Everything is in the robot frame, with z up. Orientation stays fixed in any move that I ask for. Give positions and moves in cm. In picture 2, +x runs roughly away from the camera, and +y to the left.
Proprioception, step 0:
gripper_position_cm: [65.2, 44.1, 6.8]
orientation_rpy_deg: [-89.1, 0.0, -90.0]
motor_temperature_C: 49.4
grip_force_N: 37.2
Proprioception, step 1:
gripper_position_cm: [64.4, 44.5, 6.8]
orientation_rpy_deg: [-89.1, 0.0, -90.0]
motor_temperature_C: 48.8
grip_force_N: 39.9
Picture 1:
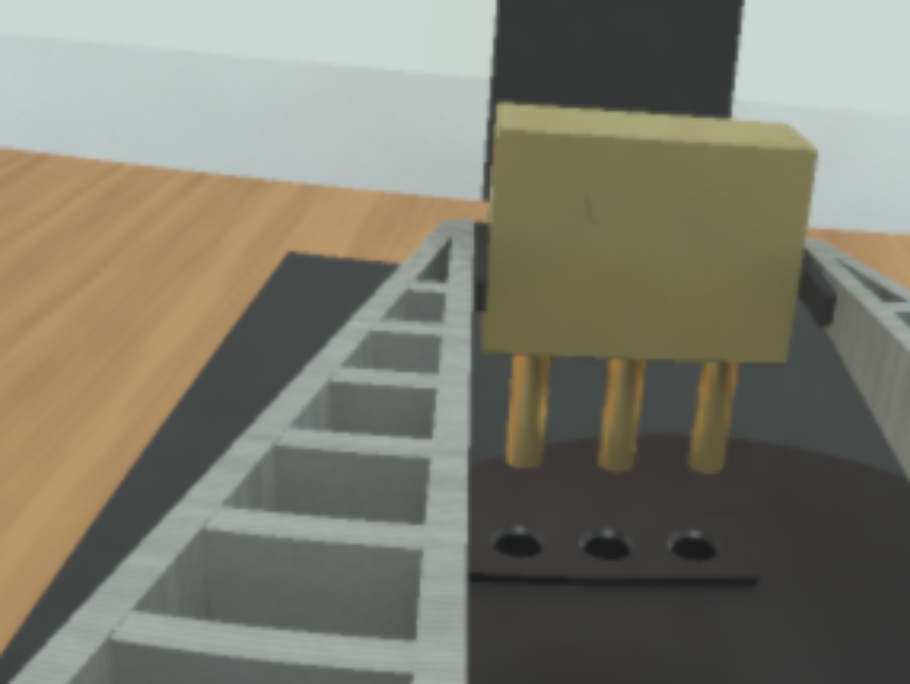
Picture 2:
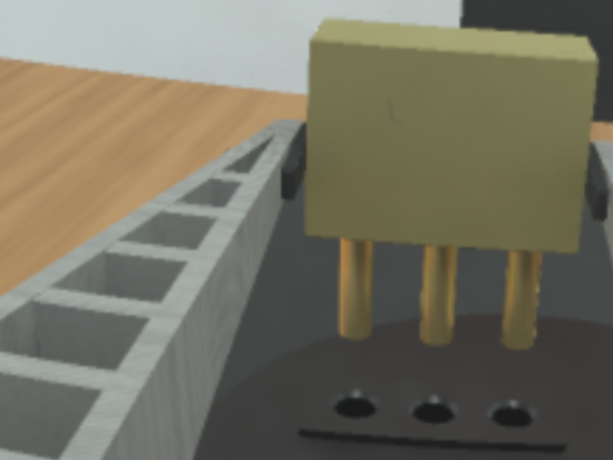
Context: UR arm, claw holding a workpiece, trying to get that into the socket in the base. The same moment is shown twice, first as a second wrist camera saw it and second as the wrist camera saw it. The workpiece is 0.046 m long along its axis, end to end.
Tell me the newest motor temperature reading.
48.8 C
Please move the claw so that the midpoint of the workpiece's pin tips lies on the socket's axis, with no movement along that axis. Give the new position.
[64.4, 44.5, 6.8]
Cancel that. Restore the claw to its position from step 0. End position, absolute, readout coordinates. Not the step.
[65.2, 44.1, 6.8]
